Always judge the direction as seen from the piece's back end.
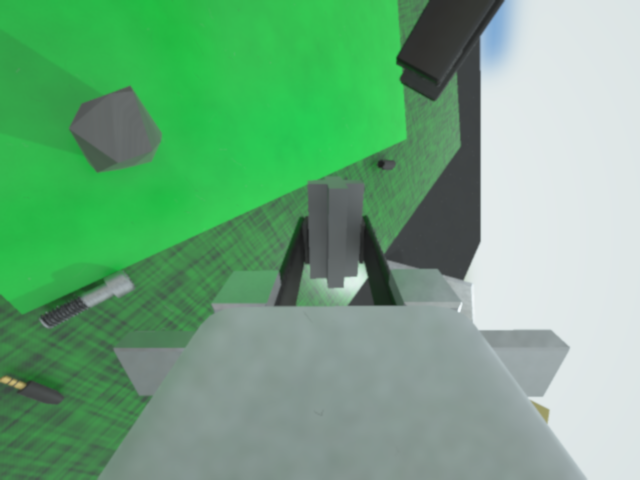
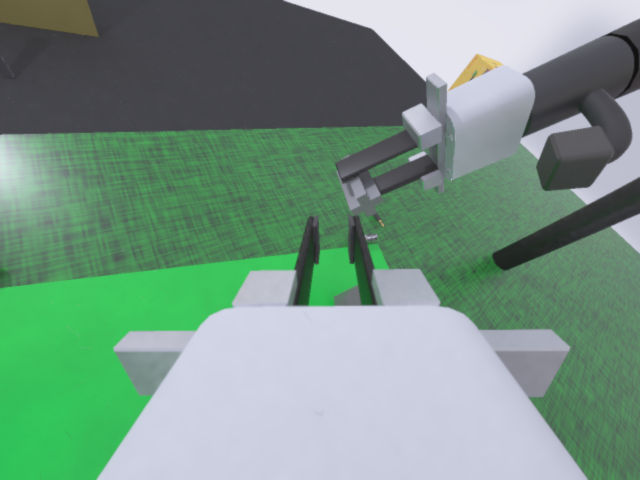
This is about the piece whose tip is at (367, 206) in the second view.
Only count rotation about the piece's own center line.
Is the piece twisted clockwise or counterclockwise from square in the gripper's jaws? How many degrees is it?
6° clockwise

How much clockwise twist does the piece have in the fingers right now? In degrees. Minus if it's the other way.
6
